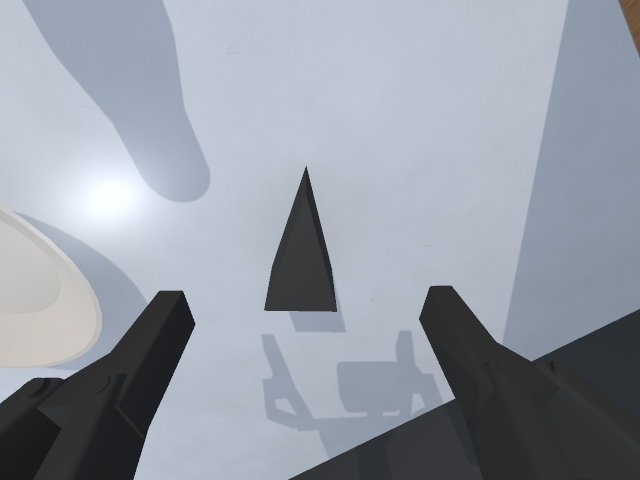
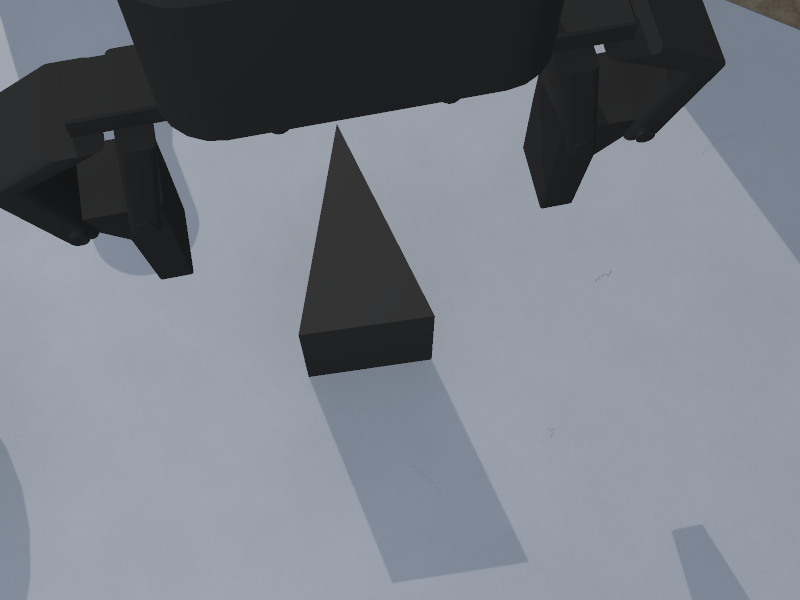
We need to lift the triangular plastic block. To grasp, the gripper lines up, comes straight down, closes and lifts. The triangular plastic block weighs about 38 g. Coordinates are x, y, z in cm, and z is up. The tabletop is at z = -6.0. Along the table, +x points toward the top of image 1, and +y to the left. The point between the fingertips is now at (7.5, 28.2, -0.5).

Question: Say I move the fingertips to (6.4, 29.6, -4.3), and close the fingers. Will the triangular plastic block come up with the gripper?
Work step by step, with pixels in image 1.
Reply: Open fingertips: (197, 267) and (367, 265)
Their height above the table: 1.7 cm
Way in: clear.
The fingers overlap it by 1.9 cm from their tips.
Width at the pads: 3.4 cm
Once gripped, the pads press on it about 15° from head-on.
Weight: about 38 g
Center of mass: (302, 256), 0.8 cm horizontally from the middle of where it's gripped
The pads can hold that.
Answer: Yes
